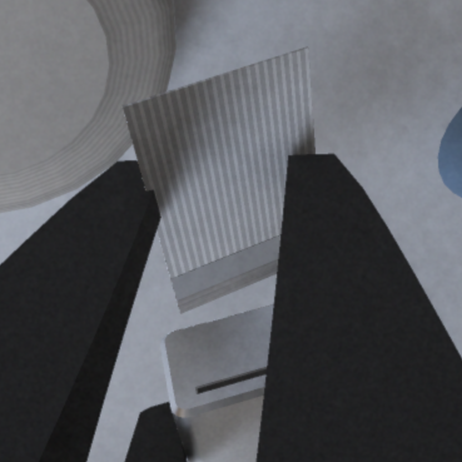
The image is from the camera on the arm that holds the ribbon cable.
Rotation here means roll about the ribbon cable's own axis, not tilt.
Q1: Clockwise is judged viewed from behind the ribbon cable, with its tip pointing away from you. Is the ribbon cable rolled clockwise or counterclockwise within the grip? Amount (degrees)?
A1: Counterclockwise, 26°

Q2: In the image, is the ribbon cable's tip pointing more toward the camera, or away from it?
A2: Away
